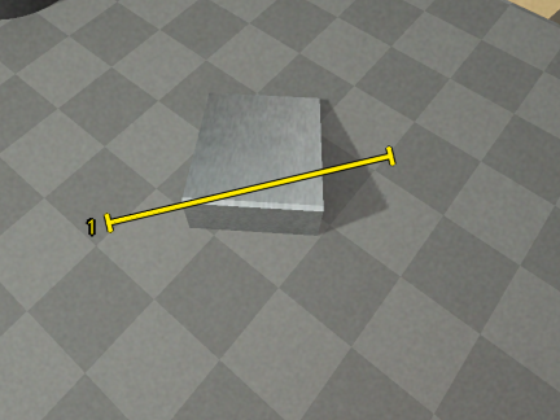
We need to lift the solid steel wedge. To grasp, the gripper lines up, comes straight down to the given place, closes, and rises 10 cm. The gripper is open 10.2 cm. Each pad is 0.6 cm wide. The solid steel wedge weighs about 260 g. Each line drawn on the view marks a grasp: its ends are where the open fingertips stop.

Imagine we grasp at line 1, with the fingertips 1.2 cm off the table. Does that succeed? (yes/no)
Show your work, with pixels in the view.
Open fingertips: (108, 222) and (390, 155)
Way in: clear.
The fingers overlap it by 0.9 cm from their tips.
Width at the pads: 5.0 cm
Once gripped, the pads press on it about 20° from head-on.
Weight: about 260 g
Center of mass: (257, 167), 1.2 cm horizontally from the middle of where it's gripped
The pads can hold that.
Answer: yes
